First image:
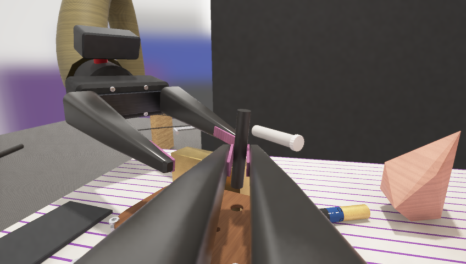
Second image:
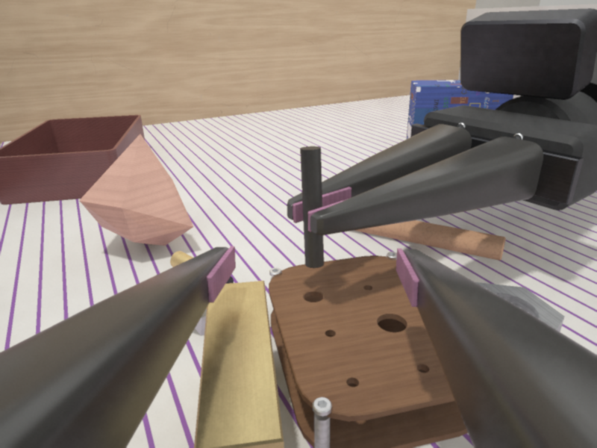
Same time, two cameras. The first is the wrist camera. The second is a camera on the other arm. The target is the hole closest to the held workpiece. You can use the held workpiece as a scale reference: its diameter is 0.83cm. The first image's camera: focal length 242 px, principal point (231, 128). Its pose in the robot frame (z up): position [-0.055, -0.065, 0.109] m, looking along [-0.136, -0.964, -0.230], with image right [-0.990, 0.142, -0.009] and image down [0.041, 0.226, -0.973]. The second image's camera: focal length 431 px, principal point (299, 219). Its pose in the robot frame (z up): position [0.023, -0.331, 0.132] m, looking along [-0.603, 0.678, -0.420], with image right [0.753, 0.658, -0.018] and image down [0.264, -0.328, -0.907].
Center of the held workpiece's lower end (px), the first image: (236, 185)
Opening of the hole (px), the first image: (236, 207)
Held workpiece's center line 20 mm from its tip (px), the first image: (239, 157)
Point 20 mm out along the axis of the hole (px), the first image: (236, 179)
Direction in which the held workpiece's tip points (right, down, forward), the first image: [-0.08, 0.96, 0.27]
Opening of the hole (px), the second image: (313, 296)
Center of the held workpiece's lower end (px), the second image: (314, 264)
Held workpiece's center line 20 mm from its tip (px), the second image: (313, 220)
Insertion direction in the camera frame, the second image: [0.02, 0.91, 0.42]
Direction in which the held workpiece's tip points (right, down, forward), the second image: [0.04, 0.94, 0.33]
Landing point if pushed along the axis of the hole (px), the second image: (314, 295)
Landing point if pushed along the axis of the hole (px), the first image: (236, 208)
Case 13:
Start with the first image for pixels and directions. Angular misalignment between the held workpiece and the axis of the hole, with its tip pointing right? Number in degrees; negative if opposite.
-5
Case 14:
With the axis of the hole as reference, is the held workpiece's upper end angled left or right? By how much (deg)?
5 degrees right
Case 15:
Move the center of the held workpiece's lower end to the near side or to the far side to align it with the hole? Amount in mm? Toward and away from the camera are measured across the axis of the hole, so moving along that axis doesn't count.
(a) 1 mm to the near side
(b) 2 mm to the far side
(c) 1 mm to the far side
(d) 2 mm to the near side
c
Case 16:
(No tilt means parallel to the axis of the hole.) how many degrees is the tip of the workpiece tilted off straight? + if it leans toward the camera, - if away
-2°
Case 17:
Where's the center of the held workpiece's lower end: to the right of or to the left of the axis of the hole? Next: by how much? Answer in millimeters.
0 mm
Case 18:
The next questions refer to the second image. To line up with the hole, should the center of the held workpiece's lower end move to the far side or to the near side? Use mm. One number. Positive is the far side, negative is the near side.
-1
